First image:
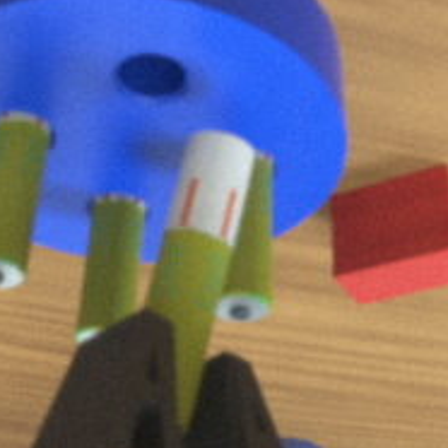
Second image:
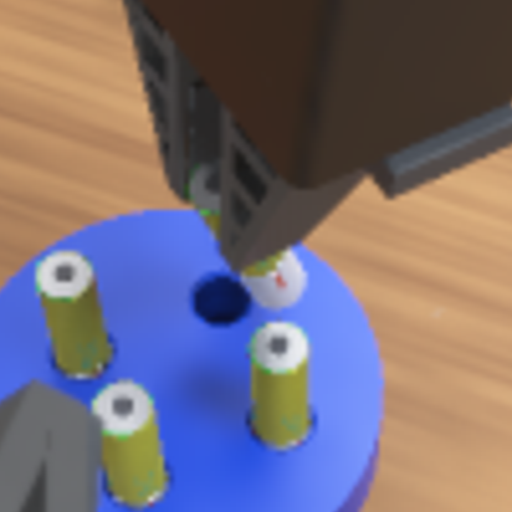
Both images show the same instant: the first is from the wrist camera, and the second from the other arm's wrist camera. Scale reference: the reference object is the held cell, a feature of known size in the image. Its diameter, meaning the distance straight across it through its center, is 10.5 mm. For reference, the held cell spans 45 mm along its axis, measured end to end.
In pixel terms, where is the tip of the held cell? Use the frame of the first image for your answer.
(221, 145)
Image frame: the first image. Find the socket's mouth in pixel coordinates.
(151, 80)
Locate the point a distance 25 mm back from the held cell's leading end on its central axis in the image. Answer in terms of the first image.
(182, 297)
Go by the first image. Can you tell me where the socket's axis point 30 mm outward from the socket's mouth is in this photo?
(135, 240)
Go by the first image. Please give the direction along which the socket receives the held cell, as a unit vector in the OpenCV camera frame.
[0.09, -0.82, 0.57]
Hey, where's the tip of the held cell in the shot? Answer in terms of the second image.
(278, 283)
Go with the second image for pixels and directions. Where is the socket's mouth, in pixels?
(221, 298)
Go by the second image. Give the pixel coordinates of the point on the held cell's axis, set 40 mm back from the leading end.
(223, 195)
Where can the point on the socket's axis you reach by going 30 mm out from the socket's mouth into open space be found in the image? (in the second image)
(214, 213)
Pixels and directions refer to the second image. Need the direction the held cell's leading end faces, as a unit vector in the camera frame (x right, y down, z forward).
[0.24, 0.38, 0.89]
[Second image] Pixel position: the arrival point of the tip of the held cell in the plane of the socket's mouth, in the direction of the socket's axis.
(279, 314)
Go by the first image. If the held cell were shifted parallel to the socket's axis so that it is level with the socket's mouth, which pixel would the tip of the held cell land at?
(223, 89)
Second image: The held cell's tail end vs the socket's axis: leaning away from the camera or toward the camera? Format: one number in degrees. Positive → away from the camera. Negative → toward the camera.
-8
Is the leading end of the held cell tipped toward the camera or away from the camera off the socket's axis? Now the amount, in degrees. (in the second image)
away, 8°
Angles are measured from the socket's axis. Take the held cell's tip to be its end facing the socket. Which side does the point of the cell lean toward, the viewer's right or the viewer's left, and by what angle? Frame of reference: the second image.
The viewer's right, 13°
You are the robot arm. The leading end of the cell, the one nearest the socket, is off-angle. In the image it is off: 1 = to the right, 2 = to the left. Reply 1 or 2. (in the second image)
1
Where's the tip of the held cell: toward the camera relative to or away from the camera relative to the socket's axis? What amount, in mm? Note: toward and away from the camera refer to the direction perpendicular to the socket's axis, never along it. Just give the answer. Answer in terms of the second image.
toward, 4 mm
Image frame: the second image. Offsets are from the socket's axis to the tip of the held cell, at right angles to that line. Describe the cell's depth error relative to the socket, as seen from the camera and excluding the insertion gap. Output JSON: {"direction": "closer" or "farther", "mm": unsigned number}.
{"direction": "closer", "mm": 4}
